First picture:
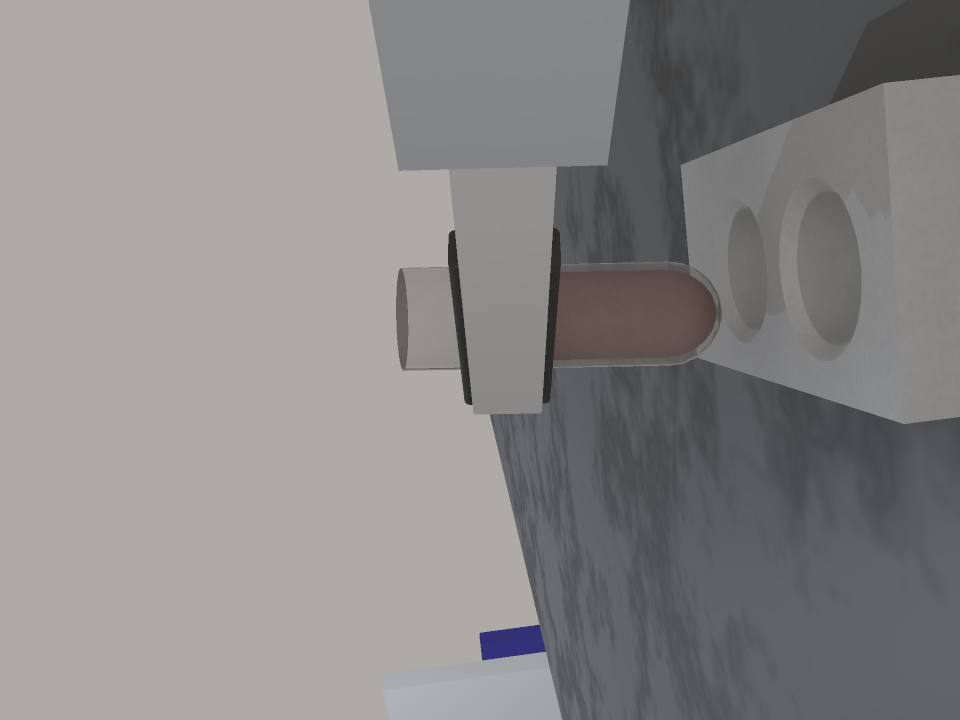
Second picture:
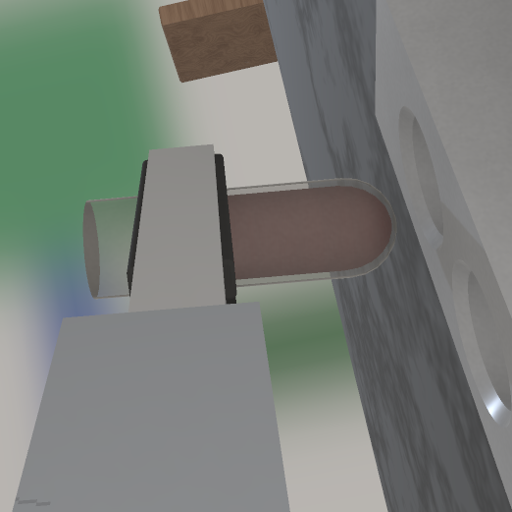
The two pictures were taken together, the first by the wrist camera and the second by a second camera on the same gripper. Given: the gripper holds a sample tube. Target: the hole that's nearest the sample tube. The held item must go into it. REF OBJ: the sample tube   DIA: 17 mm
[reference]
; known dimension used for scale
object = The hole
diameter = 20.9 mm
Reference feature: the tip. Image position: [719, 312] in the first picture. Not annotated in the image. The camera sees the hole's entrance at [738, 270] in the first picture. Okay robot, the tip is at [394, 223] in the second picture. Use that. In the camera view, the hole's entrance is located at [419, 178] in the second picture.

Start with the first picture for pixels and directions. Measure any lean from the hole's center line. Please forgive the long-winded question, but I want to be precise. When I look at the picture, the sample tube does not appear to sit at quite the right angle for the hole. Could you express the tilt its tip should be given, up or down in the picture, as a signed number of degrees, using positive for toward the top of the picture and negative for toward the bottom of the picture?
+5.4°

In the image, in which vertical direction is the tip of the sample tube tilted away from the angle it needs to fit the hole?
Down

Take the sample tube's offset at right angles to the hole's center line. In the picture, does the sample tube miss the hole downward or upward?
It misses downward in the picture.

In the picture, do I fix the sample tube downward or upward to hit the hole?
Fix it upward in the picture.

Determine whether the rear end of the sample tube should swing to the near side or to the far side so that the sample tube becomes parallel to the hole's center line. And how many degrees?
5.0° to the near side

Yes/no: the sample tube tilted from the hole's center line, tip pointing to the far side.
no

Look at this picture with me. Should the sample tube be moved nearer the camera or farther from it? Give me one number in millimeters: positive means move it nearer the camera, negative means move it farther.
-3.5 mm
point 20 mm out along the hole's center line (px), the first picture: [621, 283]
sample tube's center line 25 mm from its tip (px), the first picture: [566, 316]
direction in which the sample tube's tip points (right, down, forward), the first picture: [1.00, -0.02, -0.03]
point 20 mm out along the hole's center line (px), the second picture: [301, 203]
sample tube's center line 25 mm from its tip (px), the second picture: [248, 236]
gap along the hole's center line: 5.2 mm
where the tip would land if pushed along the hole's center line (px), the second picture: [424, 217]
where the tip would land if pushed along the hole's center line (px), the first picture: [750, 309]

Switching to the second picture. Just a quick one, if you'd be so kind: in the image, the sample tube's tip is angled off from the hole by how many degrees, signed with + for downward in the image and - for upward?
+7.1°

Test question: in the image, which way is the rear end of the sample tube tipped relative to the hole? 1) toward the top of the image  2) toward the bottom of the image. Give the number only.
1

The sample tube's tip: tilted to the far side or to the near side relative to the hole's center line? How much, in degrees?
1.8° to the far side

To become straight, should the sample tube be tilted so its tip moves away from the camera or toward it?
It should be tilted so its tip moves toward the camera.
